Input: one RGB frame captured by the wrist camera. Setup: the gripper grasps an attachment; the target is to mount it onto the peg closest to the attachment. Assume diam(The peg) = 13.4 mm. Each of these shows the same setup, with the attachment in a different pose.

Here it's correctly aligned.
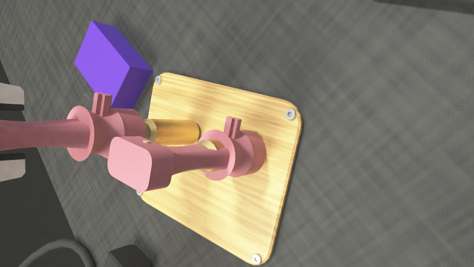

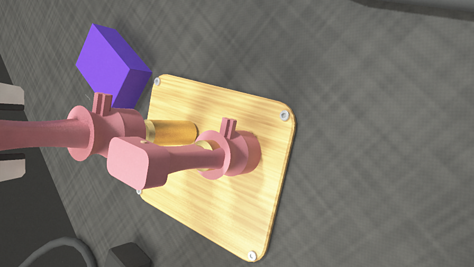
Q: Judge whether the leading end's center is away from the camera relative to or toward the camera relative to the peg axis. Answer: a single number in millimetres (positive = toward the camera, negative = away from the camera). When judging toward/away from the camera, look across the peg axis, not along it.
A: +5.1

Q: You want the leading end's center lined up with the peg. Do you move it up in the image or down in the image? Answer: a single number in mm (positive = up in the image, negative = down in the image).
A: -0.3

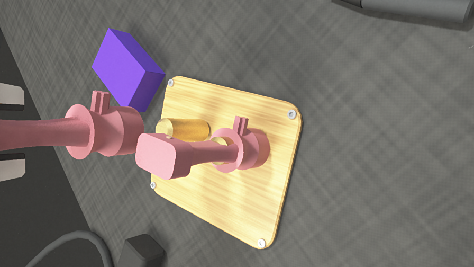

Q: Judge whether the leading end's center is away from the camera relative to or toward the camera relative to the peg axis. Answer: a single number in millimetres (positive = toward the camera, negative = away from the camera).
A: +7.2

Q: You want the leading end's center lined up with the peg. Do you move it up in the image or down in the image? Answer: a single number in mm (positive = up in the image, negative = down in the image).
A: -0.2

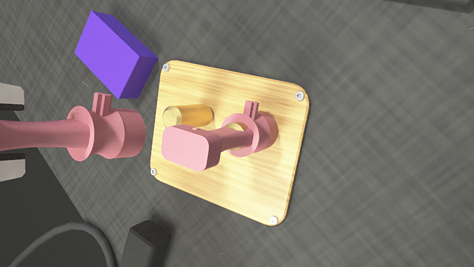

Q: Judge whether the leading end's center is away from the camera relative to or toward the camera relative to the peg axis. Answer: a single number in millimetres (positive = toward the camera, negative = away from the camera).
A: +0.1

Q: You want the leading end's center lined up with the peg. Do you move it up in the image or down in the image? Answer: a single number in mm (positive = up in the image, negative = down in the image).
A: +4.3
